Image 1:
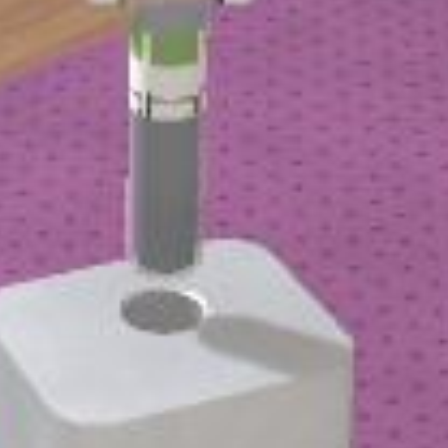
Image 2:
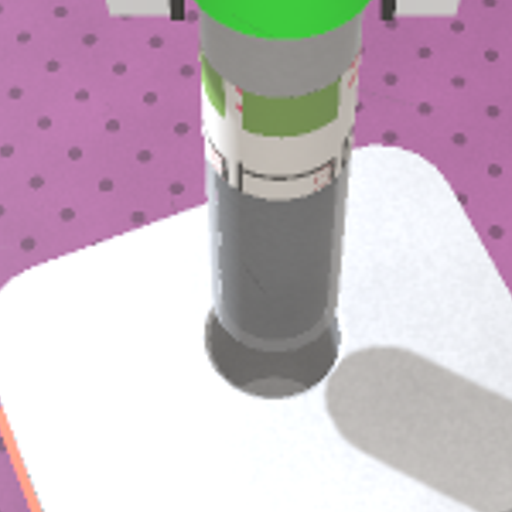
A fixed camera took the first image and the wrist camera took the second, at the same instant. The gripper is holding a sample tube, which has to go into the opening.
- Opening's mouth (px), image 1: (163, 310)
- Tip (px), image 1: (164, 262)
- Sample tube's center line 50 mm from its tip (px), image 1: (168, 21)
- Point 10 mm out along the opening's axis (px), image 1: (164, 264)
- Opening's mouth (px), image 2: (274, 334)
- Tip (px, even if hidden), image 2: (275, 299)
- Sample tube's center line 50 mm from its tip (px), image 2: (280, 34)
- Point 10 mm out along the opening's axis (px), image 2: (275, 297)
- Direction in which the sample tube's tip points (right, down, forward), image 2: [-0.01, 0.55, 0.83]
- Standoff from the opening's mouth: 11.0 mm
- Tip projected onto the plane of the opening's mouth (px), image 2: (275, 341)
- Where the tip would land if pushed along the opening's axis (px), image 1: (163, 312)
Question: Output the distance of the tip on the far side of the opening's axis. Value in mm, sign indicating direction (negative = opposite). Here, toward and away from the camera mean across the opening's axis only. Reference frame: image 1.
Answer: -0.8
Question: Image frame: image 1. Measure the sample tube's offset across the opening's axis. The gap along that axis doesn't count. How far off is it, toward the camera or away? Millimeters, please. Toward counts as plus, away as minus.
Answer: +0.8 mm
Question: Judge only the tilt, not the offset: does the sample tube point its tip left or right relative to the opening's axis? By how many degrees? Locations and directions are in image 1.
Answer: Left, 0.4 deg
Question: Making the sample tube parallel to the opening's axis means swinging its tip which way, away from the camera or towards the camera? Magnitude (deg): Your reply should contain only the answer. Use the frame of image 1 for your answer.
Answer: Away, 1.1 deg
